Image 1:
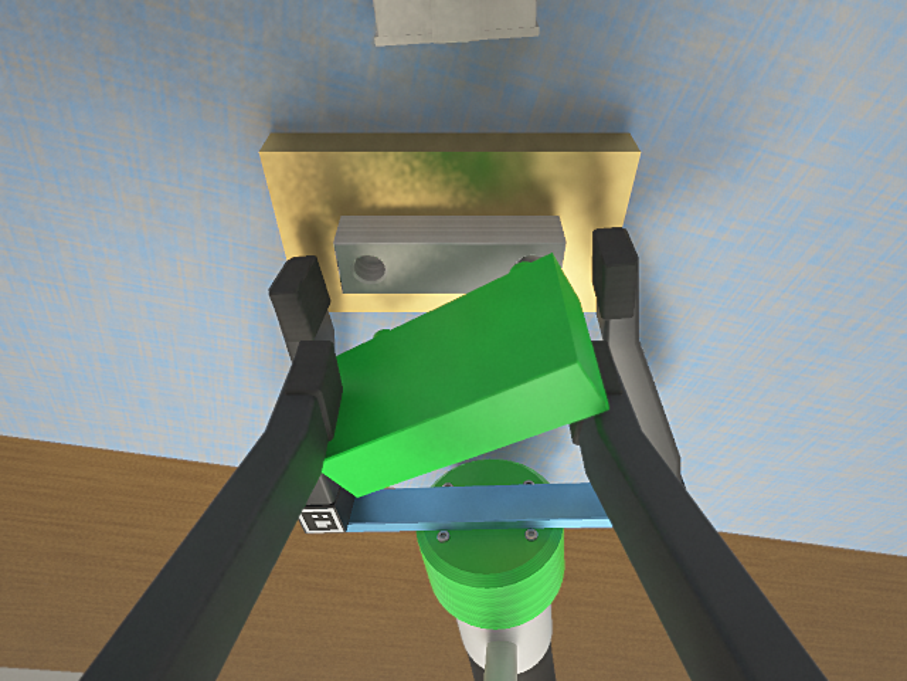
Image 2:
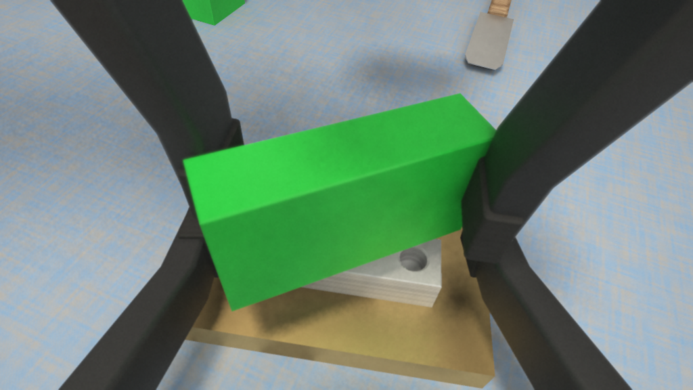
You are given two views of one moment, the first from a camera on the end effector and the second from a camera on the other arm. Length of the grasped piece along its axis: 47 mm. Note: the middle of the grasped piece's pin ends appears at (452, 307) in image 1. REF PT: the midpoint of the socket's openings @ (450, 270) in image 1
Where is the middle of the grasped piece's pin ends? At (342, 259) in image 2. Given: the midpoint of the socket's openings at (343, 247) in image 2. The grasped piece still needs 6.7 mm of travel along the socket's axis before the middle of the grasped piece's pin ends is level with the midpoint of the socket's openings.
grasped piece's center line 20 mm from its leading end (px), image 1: (451, 355)
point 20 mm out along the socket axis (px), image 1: (449, 314)
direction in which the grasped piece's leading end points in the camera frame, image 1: [0.00, -0.69, 0.73]
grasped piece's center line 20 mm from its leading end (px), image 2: (345, 220)
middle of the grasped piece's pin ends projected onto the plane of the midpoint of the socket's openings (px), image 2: (341, 270)
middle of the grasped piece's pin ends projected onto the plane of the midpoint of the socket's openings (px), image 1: (452, 293)
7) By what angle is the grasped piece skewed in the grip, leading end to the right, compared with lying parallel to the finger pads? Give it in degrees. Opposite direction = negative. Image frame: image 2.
0.0
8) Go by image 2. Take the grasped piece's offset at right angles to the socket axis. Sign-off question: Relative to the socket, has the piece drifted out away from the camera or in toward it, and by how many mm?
In toward the camera, 8.8 mm
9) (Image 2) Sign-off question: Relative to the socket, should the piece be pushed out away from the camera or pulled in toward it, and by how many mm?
Out away from the camera, 8.8 mm
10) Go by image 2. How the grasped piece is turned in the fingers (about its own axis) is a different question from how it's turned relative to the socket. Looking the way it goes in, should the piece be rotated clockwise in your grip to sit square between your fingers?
Yes
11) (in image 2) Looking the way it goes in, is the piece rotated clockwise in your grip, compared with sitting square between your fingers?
No
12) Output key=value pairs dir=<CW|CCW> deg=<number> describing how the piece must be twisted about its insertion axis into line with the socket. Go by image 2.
dir=CW deg=31.6
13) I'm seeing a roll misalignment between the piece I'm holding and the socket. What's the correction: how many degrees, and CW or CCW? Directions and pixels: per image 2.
31.6° CW
